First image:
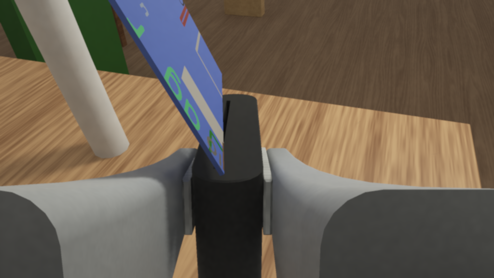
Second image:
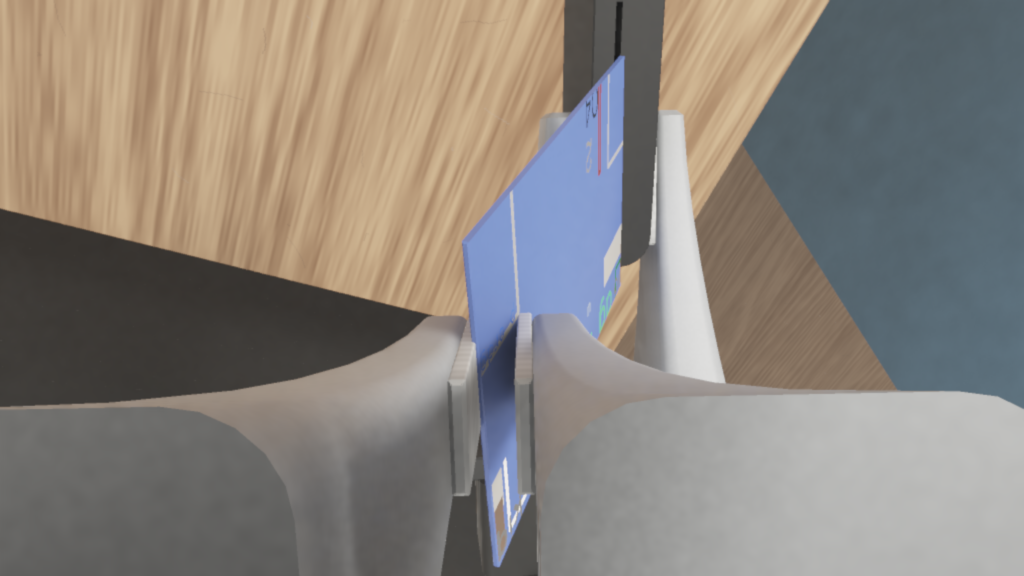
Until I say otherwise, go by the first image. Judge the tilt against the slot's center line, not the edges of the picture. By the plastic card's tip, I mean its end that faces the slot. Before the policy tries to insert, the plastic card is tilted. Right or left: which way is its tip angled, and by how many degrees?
Right, 26 degrees

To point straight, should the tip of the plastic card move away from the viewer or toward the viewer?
toward

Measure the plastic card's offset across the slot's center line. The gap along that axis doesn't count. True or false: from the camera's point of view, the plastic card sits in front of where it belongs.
True

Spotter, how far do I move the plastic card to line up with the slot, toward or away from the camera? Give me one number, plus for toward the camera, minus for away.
-9.6 mm

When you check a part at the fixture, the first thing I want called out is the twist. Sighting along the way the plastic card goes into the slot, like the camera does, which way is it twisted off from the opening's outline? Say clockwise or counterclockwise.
counterclockwise
